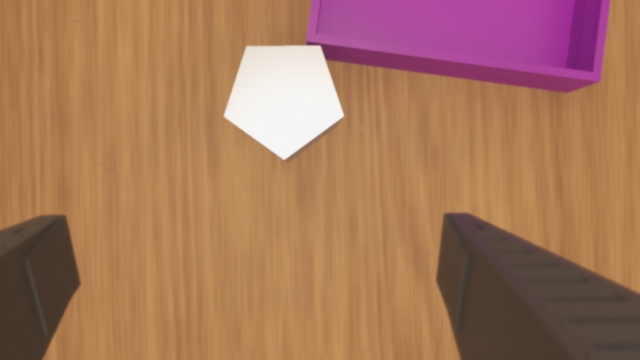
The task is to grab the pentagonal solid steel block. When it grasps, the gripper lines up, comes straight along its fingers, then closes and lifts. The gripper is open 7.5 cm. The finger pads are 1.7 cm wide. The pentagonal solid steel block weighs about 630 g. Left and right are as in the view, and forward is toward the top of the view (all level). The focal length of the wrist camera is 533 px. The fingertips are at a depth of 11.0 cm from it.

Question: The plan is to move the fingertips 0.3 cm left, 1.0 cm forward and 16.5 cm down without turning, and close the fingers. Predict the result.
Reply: The fingers miss it, and close on air.

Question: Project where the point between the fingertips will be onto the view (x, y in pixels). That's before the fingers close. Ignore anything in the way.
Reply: (281, 191)

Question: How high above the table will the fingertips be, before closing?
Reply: 0.6 cm

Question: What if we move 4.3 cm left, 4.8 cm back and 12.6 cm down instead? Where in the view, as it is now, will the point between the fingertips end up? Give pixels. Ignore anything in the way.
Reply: (186, 323)
